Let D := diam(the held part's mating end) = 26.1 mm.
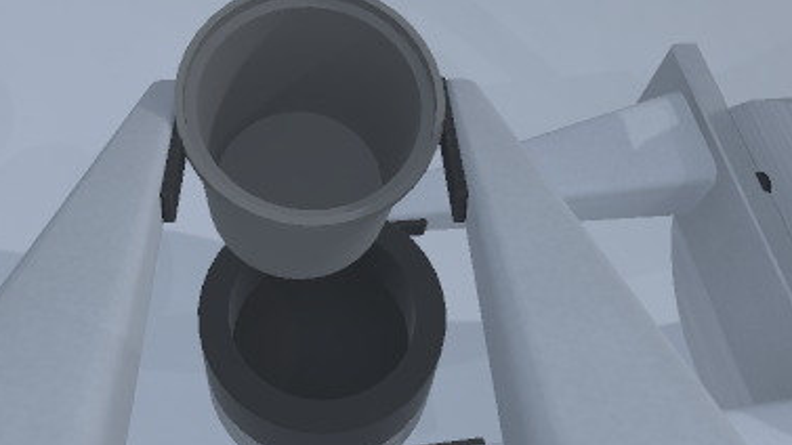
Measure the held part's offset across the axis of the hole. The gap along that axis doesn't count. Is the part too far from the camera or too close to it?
Too far from the camera, by 7 mm.
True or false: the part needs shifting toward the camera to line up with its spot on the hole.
True
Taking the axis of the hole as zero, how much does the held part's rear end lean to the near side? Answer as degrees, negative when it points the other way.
10
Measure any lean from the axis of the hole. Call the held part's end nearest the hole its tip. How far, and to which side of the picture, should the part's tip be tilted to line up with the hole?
3° to the right
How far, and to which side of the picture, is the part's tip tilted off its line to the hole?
3° to the left
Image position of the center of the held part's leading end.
(298, 190)
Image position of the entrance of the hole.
(322, 308)
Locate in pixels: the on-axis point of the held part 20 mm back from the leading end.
(305, 133)
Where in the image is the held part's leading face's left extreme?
(207, 186)
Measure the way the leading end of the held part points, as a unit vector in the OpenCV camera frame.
[-0.06, 0.45, 0.89]
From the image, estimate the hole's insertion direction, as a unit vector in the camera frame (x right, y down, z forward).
[-0.02, 0.59, 0.80]
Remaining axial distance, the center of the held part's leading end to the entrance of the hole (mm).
24 mm
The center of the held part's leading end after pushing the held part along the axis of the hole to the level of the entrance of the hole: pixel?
(297, 265)
